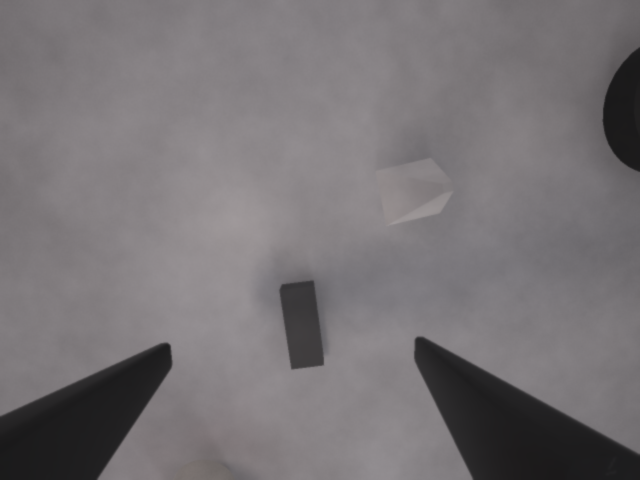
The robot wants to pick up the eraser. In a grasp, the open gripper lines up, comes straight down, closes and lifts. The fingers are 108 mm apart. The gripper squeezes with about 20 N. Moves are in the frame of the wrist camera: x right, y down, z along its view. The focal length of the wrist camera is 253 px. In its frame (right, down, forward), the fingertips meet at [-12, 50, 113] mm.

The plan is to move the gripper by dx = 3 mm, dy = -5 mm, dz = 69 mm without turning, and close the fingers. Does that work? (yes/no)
yes

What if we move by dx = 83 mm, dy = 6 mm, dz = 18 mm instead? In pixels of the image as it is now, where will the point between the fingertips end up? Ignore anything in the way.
[457, 347]

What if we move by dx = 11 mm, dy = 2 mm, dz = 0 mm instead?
[318, 357]
